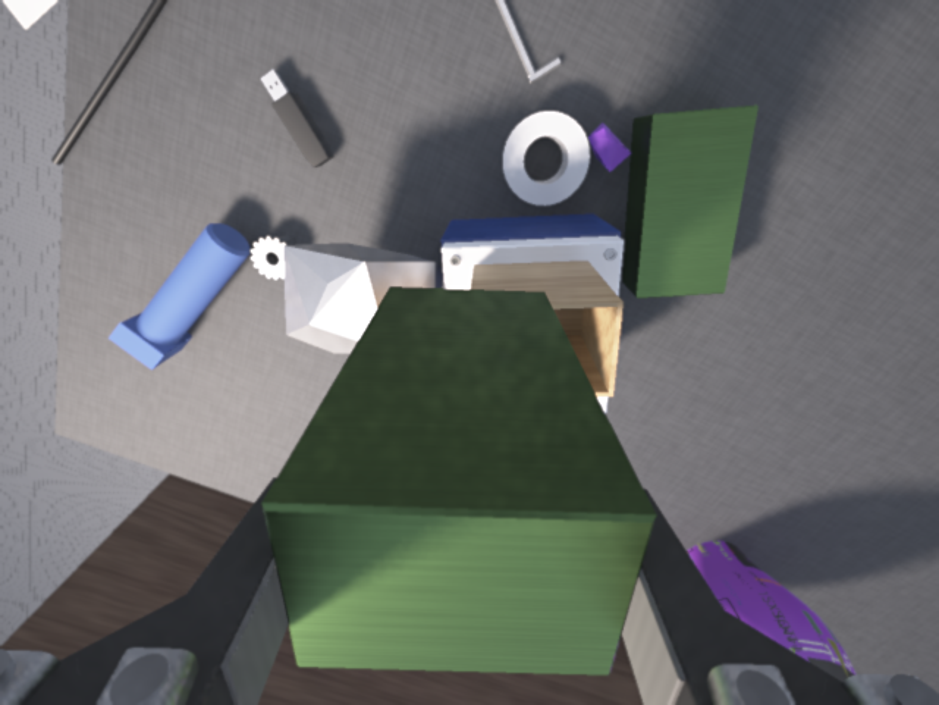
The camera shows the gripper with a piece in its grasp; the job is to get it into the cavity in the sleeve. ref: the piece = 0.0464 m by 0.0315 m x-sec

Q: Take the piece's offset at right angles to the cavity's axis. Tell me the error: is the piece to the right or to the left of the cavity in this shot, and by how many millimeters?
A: To the left, 25 millimeters
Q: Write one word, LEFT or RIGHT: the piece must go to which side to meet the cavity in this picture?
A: RIGHT
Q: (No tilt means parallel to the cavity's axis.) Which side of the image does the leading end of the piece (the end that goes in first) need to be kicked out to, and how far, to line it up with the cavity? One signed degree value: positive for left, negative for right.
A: -2°
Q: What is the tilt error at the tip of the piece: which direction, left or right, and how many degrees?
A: Left, 2°
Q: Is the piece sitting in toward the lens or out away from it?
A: in
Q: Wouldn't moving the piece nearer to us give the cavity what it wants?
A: No
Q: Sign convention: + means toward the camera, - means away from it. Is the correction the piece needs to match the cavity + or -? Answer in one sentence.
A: The correction is -.
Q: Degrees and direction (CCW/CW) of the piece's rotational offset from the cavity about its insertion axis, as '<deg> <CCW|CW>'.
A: 5 CW
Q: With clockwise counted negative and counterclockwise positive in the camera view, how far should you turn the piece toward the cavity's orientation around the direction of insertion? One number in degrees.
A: +5°
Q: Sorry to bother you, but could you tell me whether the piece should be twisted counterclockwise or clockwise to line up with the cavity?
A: Counterclockwise
